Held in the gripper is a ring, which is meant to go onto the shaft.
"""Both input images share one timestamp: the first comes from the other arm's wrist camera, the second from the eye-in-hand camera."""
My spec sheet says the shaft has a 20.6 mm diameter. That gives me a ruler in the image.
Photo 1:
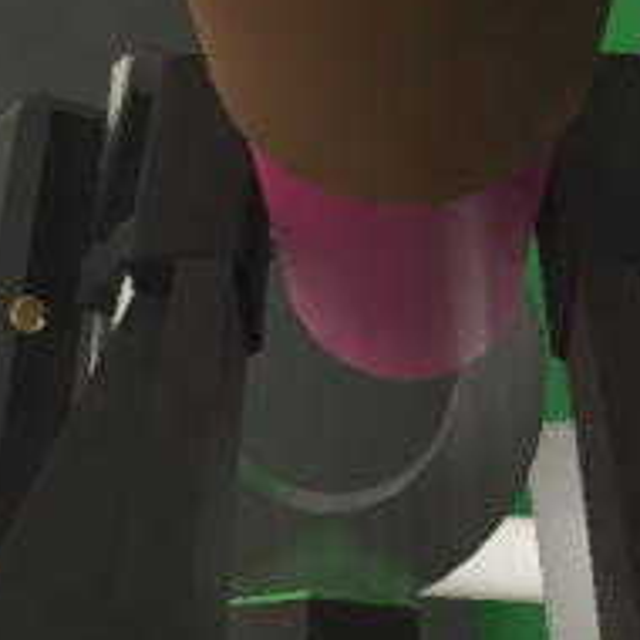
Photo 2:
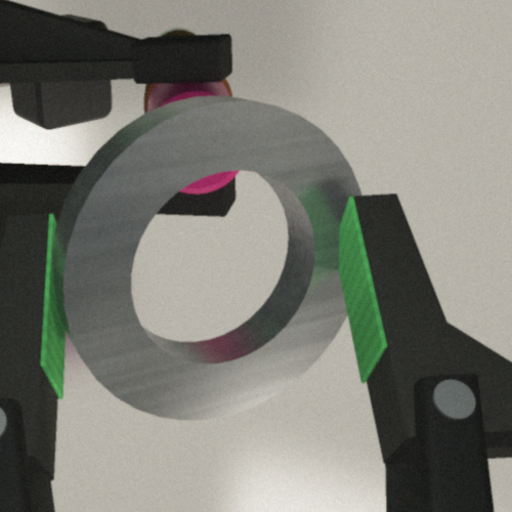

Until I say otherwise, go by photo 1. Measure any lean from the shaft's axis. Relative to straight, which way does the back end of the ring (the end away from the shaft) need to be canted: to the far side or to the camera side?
Camera side
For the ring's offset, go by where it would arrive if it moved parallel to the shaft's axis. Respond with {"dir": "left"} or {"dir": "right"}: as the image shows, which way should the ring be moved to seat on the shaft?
{"dir": "right"}
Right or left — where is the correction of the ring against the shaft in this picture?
Right
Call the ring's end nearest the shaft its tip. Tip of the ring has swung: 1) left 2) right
1
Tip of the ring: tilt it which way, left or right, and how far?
4.2° to the right
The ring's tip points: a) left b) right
a
